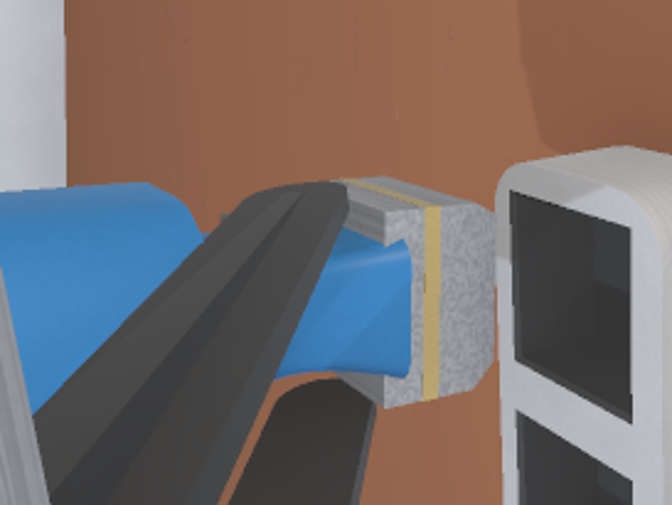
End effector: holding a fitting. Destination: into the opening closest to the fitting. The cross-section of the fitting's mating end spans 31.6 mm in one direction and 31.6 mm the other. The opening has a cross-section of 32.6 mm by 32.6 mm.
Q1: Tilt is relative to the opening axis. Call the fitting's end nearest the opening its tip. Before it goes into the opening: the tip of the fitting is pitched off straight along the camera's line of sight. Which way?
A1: Away from the lens

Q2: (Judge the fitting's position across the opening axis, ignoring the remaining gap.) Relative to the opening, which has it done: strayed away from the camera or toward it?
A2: away

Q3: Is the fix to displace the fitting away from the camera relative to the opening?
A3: No

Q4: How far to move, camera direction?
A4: 9.8 mm toward the camera.

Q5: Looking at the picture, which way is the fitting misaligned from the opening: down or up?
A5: Up

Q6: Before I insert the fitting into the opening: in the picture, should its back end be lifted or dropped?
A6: Dropped
